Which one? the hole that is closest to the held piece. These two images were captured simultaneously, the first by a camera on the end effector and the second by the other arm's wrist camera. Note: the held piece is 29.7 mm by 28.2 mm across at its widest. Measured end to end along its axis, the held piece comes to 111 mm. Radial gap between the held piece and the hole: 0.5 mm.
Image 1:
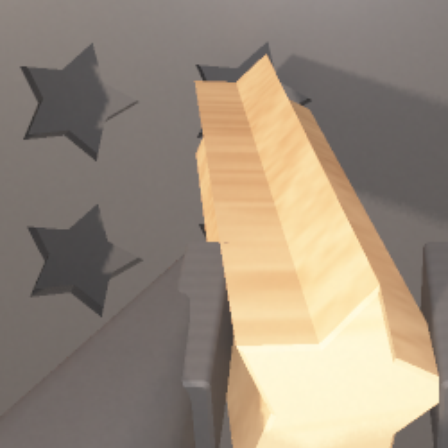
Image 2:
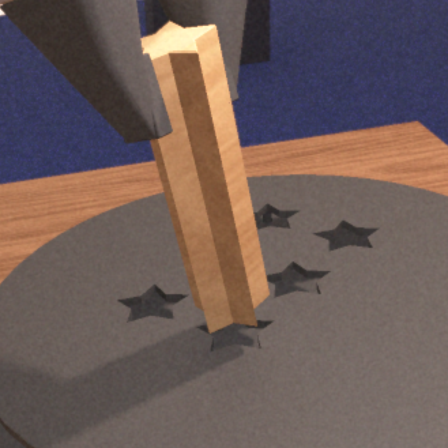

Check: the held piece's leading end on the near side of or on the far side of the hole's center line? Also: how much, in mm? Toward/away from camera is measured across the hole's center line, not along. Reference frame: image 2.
0.5 mm to the near side
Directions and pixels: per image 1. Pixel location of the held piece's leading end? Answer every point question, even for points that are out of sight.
[247, 113]
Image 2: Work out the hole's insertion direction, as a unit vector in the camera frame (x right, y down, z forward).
[0.11, 0.85, 0.52]
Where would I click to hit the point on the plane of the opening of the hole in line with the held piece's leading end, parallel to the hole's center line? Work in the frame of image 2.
[235, 331]
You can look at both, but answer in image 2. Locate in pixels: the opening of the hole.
[235, 330]
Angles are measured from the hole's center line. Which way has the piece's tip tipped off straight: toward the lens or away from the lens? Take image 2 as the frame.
Away from the lens, by 8°.
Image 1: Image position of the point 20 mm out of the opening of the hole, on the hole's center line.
[242, 127]
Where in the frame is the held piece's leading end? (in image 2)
[232, 309]
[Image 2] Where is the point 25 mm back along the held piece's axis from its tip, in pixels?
[220, 258]
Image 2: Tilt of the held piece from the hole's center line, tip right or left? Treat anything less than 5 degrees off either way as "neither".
Right
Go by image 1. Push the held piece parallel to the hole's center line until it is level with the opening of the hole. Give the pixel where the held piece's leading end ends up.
[249, 100]
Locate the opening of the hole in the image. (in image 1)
[248, 101]
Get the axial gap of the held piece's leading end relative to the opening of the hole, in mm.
10.4
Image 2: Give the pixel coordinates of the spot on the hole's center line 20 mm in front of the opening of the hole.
[230, 287]
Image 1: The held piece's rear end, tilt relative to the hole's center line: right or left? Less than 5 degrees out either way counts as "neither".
Right
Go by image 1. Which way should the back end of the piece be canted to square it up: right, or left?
It should be canted left.
